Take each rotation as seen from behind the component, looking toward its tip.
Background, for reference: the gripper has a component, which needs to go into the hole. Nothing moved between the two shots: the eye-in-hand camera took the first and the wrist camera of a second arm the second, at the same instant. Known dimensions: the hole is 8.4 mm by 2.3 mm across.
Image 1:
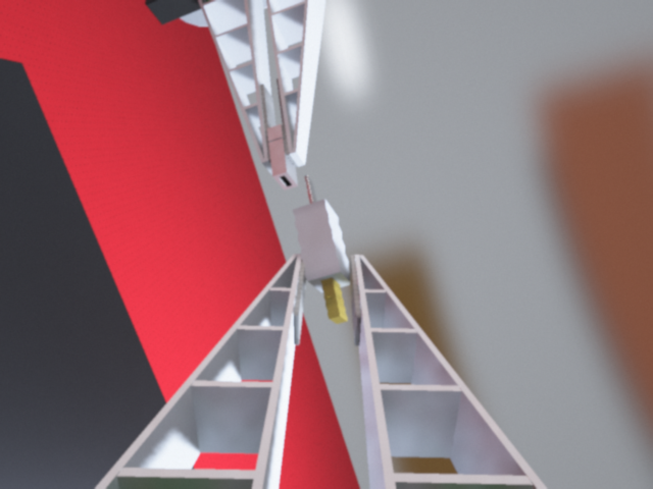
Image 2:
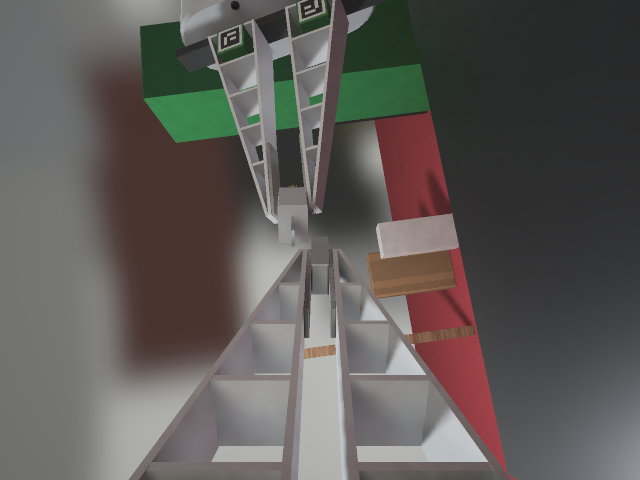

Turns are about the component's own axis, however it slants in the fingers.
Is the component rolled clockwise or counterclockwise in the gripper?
Counterclockwise

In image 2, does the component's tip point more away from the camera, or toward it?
Toward

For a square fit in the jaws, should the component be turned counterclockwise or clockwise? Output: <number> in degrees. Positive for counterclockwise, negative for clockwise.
-17.7
